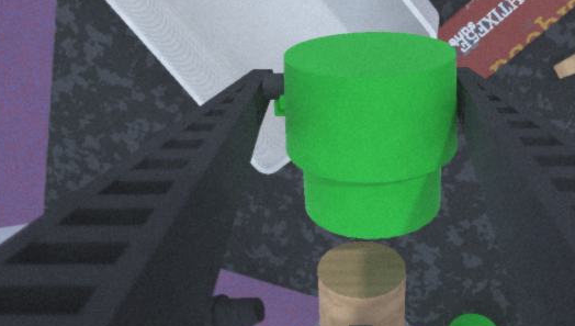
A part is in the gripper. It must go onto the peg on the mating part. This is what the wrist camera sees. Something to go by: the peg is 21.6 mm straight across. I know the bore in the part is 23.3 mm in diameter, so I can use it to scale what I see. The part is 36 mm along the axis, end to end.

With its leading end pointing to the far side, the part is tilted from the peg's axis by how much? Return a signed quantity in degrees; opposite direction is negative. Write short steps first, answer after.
Leading end at (372, 201)
30 mm back along its center line: (369, 79)
If it were straight, that would be at (372, 81)
The difference has a component of 2.1 px to the far side
At about 1.63 px/mm, that's 2.1 / 1.63 = 1.3 mm
Its rear end leans asin(1.3 / 30) = 2° that way, so its leading end points to the near side
Final answer: -2

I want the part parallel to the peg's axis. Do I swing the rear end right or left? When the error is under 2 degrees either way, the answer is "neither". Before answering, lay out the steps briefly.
Leading end at (372, 201)
30 mm back along its center line: (369, 79)
If it were straight, that would be at (372, 81)
The difference has a component of 2.5 px left
At about 4.66 px/mm, that's 2.5 / 4.66 = 0.5 mm
Its rear end leans asin(0.5 / 30) = 1° that way, so its leading end points right
Final answer: neither

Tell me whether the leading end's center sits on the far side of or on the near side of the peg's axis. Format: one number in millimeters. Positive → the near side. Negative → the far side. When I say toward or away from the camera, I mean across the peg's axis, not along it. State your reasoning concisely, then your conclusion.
Leading end at (372, 201), peg at (361, 267)
Gap along the axis ≈ 18.7 mm
Pushed straight on, it lands at (372, 267)
Its miss has a component of 0.4 px to the far side
Scale that way ≈ 2.64 px/mm
Offset = 0.4 / 2.64 = 0.2 mm
Final answer: -0.2

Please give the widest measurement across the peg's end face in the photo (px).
88

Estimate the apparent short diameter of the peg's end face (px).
57

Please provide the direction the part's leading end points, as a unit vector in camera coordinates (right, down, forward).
[0.03, 0.94, 0.33]

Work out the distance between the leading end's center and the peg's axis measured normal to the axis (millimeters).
2.7
